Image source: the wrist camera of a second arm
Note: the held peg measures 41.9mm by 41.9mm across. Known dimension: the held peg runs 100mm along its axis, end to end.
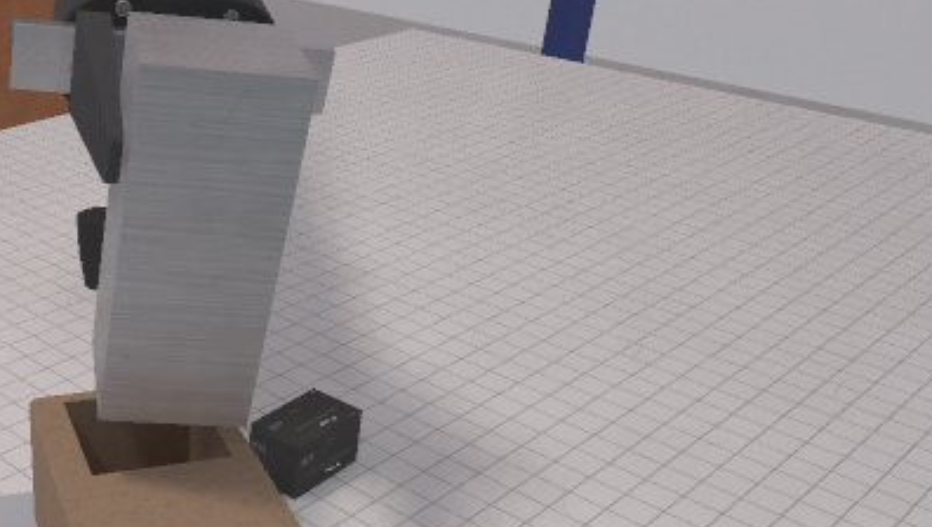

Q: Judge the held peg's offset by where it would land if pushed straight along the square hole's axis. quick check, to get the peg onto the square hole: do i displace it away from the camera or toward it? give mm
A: away from the camera, 3.3 mm

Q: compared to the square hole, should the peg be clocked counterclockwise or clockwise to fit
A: counterclockwise

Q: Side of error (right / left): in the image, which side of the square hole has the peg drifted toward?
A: Right

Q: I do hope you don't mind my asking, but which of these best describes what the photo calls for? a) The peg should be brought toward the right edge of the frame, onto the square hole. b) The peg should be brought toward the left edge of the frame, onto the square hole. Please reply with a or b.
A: b

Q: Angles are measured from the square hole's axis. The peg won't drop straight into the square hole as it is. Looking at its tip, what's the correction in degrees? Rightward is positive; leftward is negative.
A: +6.4°

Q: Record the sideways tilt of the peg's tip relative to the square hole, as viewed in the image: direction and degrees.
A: Left, 6.4°

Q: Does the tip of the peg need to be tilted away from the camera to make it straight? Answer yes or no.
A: no

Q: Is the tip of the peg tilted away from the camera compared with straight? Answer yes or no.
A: yes
